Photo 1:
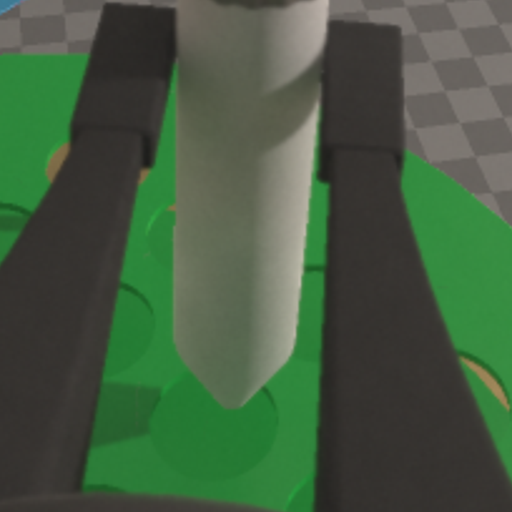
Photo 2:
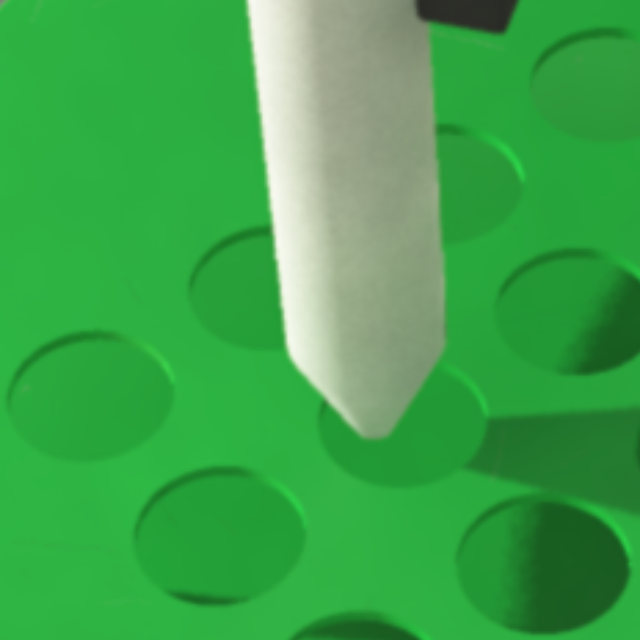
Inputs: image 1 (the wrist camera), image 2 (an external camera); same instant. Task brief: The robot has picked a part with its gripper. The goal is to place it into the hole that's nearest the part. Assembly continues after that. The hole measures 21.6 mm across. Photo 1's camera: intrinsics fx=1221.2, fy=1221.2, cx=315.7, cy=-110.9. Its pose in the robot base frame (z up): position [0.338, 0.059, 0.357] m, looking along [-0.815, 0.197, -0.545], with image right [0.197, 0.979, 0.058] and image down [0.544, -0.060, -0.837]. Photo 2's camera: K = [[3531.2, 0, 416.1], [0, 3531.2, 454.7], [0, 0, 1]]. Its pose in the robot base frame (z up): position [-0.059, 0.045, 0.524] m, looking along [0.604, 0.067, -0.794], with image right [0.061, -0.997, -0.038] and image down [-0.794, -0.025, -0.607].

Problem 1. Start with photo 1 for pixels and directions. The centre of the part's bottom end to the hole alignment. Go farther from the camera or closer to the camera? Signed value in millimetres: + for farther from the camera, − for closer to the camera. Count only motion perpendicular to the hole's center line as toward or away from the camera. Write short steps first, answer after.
Photo 1: tip at (231, 396), hole at (214, 420)
Photo 2: tip at (374, 424), hole at (402, 420)
Let g be the gap along the axis, d the offset away from photo 1's camera, and s the offset to the right in photo 1
s ≈ 2.8 mm
In photo 1 it looks 3.7 mm out along the axis: 0.55 g + 0.83 d - 0.01 s = 3.7
In photo 2 it looks -0.2 mm out along the axis: 0.62 g - 0.76 d + 0.21 s = -0.2
Solving: g = 2.3 mm, d = 2.9 mm
Final answer: -2.9
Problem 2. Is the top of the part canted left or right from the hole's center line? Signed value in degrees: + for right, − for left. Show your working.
Tip at (231, 396)
50 mm back along its center line: (242, 193)
If it were straight, that would be at (238, 188)
The difference has a component of 4.0 px right
At about 6.82 px/mm, that's 4.0 / 6.82 = 0.6 mm
Its top leans asin(0.6 / 50) = 1° that way, so its tip points left
Final answer: 1
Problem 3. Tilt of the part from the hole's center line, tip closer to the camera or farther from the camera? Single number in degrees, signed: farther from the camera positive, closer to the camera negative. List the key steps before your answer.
Tip at (231, 396)
50 mm back along its center line: (242, 193)
If it were straight, that would be at (238, 188)
The difference has a component of 4.8 px closer to the camera
At about 5.13 px/mm, that's 4.8 / 5.13 = 0.9 mm
Its top leans asin(0.9 / 50) = 1° that way, so its tip points farther from the camera
Final answer: 1
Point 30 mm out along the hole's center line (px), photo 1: (216, 304)
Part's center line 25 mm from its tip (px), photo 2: (363, 293)
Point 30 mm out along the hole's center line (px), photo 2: (392, 267)
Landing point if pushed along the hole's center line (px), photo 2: (375, 434)
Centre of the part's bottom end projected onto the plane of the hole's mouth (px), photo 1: (231, 404)
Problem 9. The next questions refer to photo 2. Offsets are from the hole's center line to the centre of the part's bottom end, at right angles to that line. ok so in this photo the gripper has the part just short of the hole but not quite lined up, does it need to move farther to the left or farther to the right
farther to the right
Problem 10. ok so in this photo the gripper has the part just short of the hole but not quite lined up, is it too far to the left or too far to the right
too far to the left
